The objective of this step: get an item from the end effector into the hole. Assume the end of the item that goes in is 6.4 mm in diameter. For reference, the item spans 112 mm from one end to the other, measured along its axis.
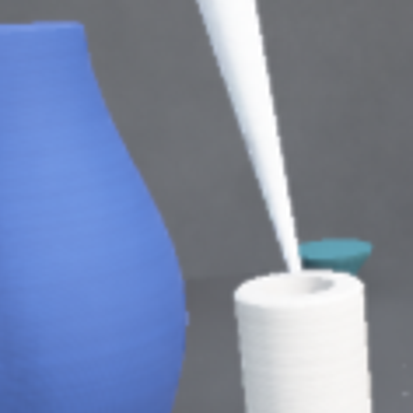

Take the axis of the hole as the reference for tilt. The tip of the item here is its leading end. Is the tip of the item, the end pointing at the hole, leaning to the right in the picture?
Yes

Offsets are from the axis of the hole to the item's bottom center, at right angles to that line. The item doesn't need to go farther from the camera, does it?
No, it doesn't.

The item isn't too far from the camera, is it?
Yes, it is.

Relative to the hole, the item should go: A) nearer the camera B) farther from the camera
A
